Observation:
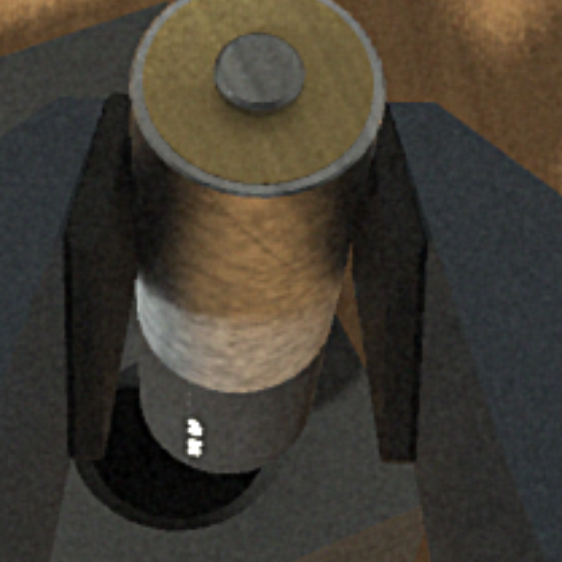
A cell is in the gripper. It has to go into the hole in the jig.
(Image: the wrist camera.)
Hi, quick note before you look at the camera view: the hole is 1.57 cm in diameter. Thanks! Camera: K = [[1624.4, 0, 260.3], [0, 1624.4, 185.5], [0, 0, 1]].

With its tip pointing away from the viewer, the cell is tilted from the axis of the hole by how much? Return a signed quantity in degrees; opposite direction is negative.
5
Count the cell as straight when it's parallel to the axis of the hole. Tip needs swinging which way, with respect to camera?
Toward the camera.
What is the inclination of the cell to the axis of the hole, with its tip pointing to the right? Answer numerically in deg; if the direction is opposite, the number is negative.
-1
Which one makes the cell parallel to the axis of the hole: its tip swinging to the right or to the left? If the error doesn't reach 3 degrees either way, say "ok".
ok
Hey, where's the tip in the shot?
(226, 391)
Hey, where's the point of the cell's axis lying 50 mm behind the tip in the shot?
(258, 80)
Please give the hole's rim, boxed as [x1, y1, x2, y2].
[87, 343, 269, 511]
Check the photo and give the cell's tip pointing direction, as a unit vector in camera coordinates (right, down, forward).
[-0.05, 0.46, 0.89]
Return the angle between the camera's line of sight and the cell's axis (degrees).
20 degrees
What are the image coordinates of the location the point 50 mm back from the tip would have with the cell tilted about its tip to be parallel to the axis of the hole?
(239, 19)
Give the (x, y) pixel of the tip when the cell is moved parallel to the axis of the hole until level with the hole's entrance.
(225, 425)
